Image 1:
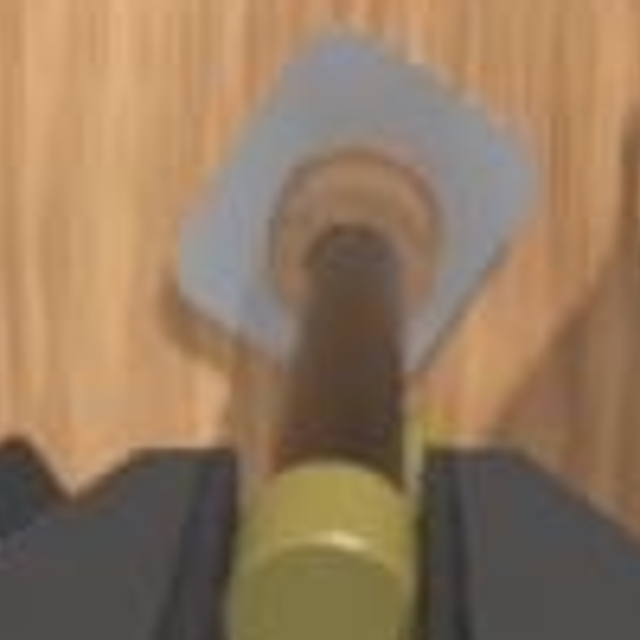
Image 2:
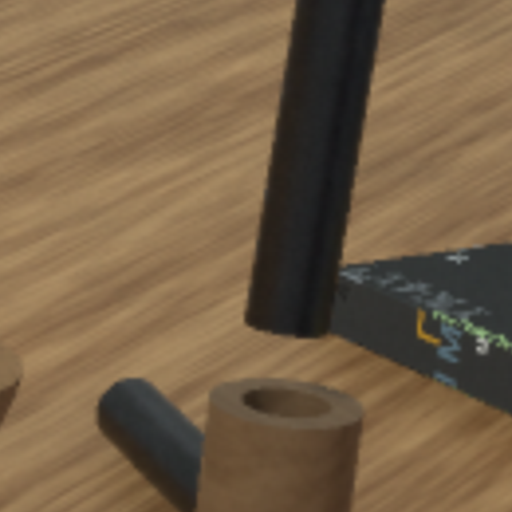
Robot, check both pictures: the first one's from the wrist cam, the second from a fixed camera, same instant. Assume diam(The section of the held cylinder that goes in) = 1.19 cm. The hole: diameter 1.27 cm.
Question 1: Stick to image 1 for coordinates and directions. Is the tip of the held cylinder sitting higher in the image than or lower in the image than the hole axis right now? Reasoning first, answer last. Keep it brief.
Tip at [355, 271], hole at [352, 270]
Gap along the axis ≈ 11.5 mm
Pushed straight in, it lands at [356, 253]
Its miss has a component of 16.6 px up in the image
Scale that way ≈ 7.59 px/mm
Offset = 16.6 / 7.59 = 2.2 mm
Final answer: Higher
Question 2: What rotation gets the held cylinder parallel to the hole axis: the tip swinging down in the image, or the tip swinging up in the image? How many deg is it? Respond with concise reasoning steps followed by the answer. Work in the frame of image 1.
Tip at [355, 271]
50 mm back along its center line: [339, 432]
If it were straight, that would be at [344, 380]
The difference has a component of 52.8 px down in the image
At about 10.78 px/mm, that's 52.8 / 10.78 = 4.9 mm
Its back end leans asin(4.9 / 50) = 6° that way, so its tip points up in the image
Final answer: 6° down
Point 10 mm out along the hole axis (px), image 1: [350, 286]
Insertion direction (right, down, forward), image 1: [0.00, -0.39, 0.92]
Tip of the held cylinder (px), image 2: [286, 327]
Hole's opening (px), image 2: [286, 403]
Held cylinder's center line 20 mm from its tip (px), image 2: [309, 185]
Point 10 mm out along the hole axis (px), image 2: [294, 334]
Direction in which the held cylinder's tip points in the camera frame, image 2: [-0.12, 0.94, 0.32]
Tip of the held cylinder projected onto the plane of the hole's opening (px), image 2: [276, 406]
